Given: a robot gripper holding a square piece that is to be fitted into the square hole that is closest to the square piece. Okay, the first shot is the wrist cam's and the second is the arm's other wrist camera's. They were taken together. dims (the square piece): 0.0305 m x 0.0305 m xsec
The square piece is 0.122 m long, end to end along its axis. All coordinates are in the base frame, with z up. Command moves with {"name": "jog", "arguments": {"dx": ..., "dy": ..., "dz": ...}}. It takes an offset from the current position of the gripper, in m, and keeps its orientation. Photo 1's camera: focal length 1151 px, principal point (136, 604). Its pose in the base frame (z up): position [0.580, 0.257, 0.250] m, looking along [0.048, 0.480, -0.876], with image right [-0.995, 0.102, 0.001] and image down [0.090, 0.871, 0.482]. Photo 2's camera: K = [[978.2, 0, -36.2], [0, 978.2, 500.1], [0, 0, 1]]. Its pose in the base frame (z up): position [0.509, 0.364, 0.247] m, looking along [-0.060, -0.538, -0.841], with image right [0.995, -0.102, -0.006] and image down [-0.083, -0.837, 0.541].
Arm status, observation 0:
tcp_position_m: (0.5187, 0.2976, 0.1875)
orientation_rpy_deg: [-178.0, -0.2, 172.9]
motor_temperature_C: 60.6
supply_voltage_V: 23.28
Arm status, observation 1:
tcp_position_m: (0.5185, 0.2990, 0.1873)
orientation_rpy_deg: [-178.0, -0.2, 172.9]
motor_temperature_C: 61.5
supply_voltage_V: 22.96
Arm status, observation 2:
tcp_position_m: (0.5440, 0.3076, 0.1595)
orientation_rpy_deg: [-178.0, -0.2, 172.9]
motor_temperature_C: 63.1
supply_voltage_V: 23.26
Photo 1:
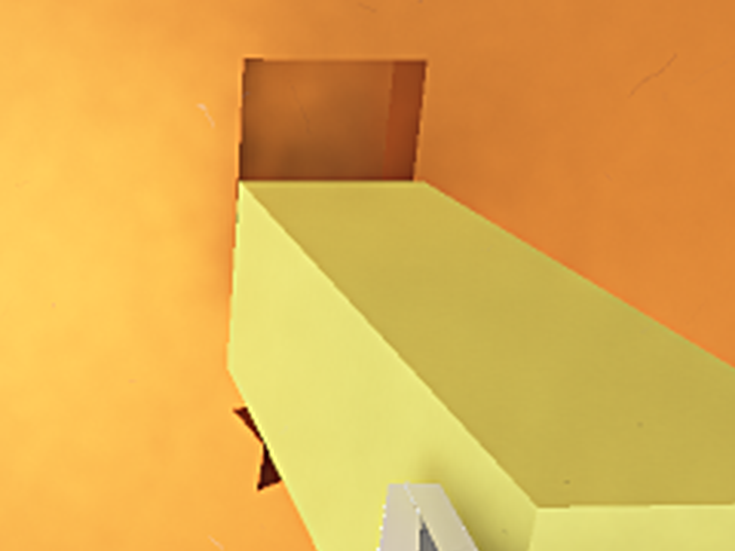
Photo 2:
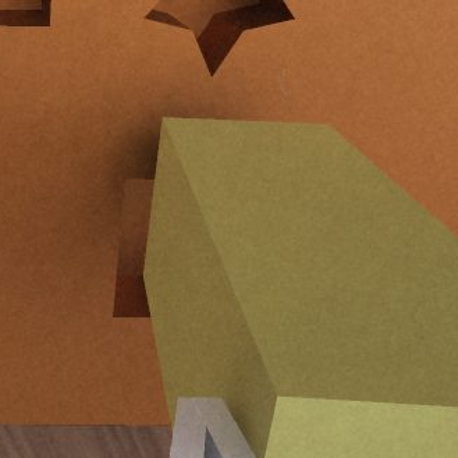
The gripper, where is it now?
(0.5440, 0.3076, 0.1595)

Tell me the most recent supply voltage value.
23.26 V

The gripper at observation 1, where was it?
(0.5185, 0.2990, 0.1873)

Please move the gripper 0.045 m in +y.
{"name": "jog", "arguments": {"dx": 0.0000, "dy": 0.0450, "dz": 0.0000}}

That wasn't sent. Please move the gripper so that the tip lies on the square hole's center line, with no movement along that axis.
{"name": "jog", "arguments": {"dx": -0.0041, "dy": -0.0160, "dz": 0.0000}}
